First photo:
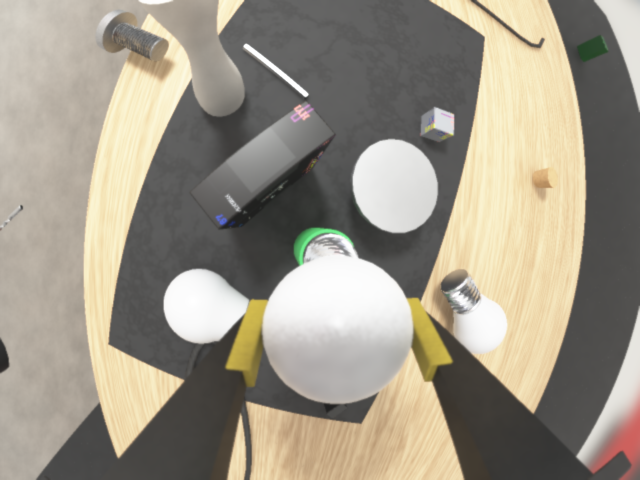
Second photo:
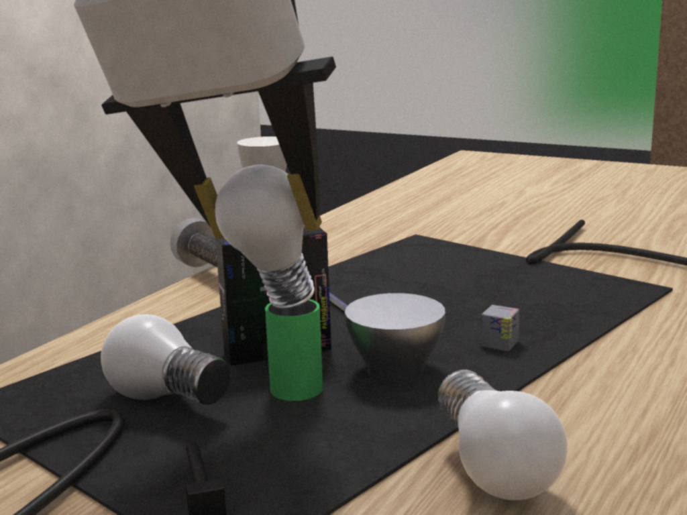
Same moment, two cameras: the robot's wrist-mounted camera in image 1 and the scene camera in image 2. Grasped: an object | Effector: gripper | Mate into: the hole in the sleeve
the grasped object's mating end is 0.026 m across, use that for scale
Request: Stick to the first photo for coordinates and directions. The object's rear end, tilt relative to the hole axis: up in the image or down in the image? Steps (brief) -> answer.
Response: Leading end at (330, 257)
50 mm back along its center line: (336, 319)
If it were straight, that would be at (361, 276)
The difference has a component of 43.9 px down in the image
At about 2.94 px/mm, that's 43.9 / 2.94 = 14.9 mm
Its rear end leans asin(14.9 / 50) = 17° that way, so its leading end points up in the image
Answer: down
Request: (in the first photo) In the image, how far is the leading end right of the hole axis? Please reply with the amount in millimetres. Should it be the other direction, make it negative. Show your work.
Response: Leading end at (330, 257), hole at (328, 258)
Gap along the axis ≈ 6.2 mm
Pushed straight in, it lands at (328, 255)
Its miss has a component of 0.2 px right
Scale that way ≈ 1.89 px/mm
Offset = 0.2 / 1.89 = 0.1 mm
Answer: +0.1
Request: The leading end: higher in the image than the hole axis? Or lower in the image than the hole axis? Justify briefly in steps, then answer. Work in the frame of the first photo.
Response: Leading end at (330, 257), hole at (328, 258)
Gap along the axis ≈ 6.2 mm
Pushed straight in, it lands at (328, 255)
Its miss has a component of 2.5 px up in the image
Scale that way ≈ 1.91 px/mm
Offset = 2.5 / 1.91 = 1.3 mm
Answer: higher
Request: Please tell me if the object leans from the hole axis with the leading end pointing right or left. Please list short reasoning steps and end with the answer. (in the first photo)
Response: Leading end at (330, 257)
50 mm back along its center line: (336, 319)
If it were straight, that would be at (361, 276)
The difference has a component of 21.5 px left
At about 2.97 px/mm, that's 21.5 / 2.97 = 7.2 mm
Its rear end leans asin(7.2 / 50) = 8° that way, so its leading end points right
Answer: right
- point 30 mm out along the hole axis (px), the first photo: (341, 267)
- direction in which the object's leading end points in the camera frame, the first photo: [-0.01, -0.36, 0.93]
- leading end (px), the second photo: (293, 295)
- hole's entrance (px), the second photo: (292, 307)
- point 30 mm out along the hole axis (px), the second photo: (289, 255)
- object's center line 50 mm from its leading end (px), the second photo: (264, 219)
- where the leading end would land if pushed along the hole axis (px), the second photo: (293, 306)
